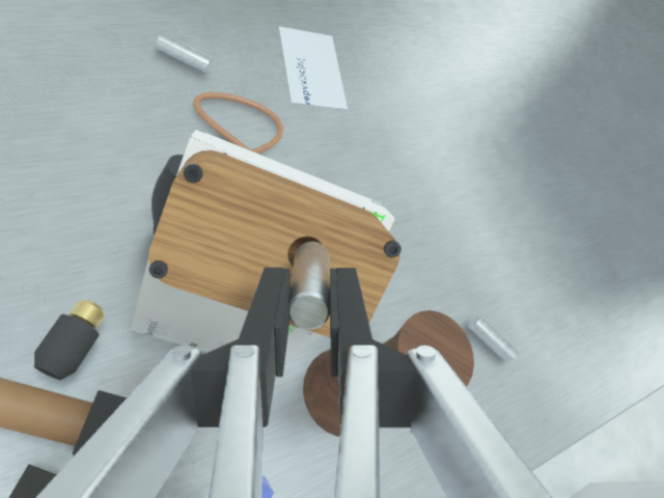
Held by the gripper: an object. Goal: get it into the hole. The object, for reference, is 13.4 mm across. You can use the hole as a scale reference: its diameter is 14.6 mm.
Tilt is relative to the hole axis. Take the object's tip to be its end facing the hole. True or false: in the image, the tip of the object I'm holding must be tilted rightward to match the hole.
False

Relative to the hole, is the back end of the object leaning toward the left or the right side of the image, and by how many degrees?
Toward the left side, 8.0 degrees

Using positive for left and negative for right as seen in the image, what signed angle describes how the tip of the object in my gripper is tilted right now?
-8.0°

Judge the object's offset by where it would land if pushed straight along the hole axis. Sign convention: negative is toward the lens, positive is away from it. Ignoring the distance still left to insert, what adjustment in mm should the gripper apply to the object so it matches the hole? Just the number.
-1

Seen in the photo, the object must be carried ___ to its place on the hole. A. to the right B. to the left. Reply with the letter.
B

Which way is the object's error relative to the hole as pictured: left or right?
Right
